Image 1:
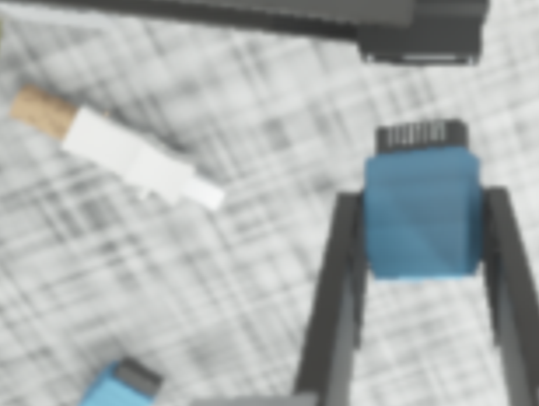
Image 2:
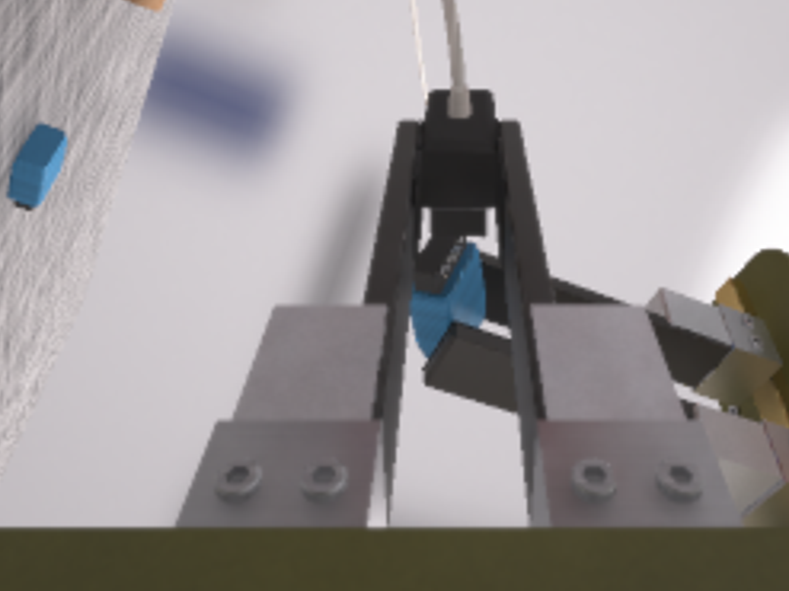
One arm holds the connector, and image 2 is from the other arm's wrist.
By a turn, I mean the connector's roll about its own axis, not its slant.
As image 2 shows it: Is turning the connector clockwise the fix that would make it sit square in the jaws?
no
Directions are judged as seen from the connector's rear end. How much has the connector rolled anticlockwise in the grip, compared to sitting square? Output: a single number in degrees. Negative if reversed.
21
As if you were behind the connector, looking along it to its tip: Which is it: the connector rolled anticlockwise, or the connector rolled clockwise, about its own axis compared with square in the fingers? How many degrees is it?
21° anticlockwise
